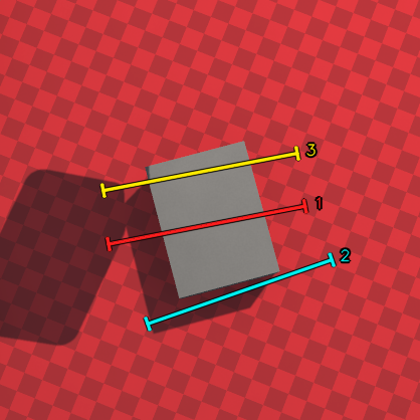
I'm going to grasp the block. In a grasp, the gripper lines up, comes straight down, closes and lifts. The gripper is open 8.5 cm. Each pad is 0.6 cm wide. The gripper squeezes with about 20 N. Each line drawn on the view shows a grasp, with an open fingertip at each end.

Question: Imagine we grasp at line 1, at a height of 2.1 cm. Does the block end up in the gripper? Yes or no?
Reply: Yes
